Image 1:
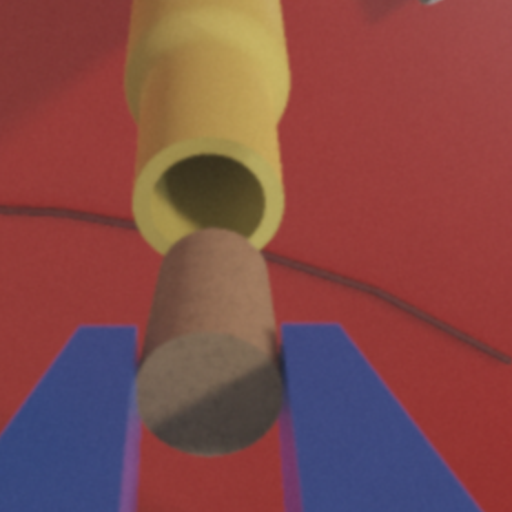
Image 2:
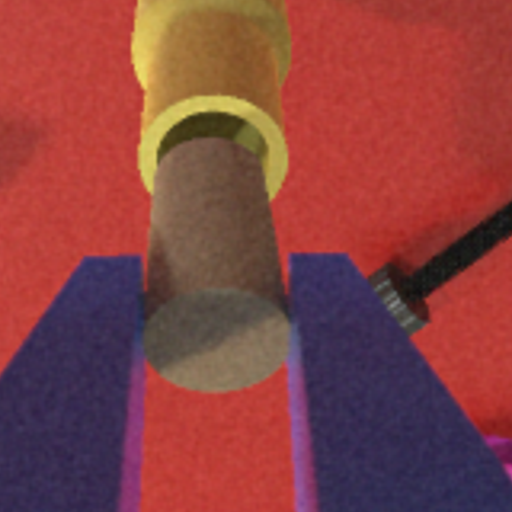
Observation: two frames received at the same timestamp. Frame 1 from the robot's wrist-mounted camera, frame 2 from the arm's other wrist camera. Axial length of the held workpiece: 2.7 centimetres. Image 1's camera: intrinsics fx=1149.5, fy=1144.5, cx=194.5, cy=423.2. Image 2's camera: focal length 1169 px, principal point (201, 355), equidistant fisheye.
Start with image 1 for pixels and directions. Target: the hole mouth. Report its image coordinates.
(208, 205)
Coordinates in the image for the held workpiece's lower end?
(213, 278)
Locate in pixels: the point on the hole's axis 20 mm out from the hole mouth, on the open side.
(209, 295)
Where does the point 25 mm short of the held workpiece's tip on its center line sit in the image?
(209, 387)
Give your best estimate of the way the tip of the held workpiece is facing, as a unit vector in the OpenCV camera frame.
[0.03, -0.57, 0.82]
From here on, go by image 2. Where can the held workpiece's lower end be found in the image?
(209, 182)
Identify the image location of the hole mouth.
(213, 161)
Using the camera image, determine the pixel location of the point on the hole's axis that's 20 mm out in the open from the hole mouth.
(214, 247)
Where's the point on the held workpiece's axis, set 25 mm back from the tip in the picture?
(216, 330)
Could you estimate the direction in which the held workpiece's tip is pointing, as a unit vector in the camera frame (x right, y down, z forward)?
[-0.03, -0.73, 0.69]
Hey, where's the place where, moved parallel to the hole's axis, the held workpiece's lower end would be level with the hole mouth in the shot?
(209, 137)
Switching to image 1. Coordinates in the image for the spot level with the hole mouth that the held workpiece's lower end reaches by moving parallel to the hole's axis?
(212, 228)
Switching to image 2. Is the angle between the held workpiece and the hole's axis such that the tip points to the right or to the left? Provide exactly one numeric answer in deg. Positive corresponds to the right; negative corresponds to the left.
-1.5
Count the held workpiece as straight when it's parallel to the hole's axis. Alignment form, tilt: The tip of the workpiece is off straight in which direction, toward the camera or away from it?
The tip is off straight by 7.4° toward the camera.
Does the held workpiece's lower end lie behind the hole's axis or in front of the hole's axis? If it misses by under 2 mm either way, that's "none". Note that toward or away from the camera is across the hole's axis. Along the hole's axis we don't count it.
In front
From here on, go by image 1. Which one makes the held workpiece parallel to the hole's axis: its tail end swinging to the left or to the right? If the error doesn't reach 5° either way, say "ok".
ok
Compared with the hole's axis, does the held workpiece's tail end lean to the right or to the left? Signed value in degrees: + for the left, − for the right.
+1.4
